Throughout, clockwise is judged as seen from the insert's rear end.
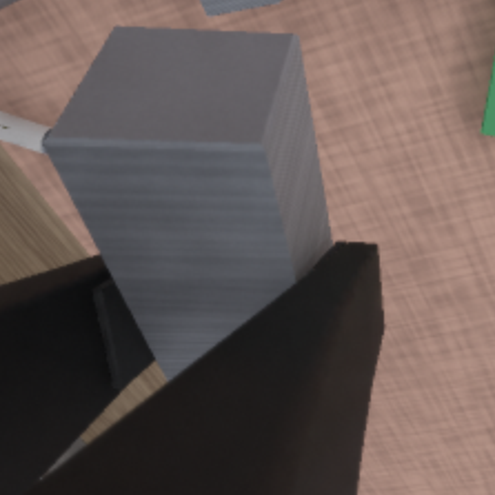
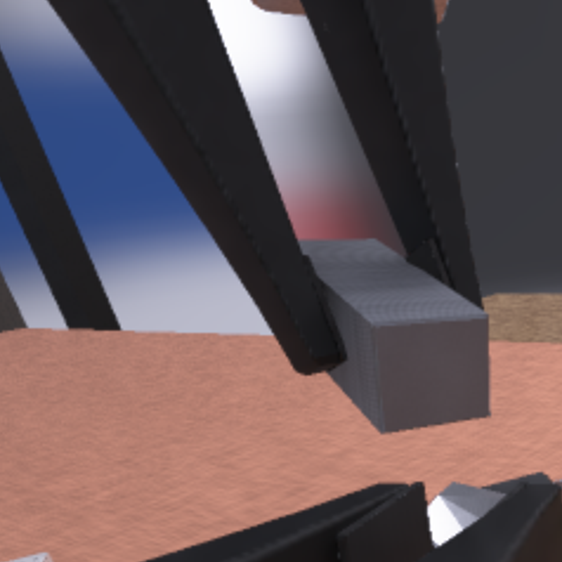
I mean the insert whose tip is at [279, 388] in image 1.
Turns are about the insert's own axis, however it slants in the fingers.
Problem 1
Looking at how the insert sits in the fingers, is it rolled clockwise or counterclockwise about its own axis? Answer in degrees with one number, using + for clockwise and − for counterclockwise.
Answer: -5.3

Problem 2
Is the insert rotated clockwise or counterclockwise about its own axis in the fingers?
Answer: counterclockwise
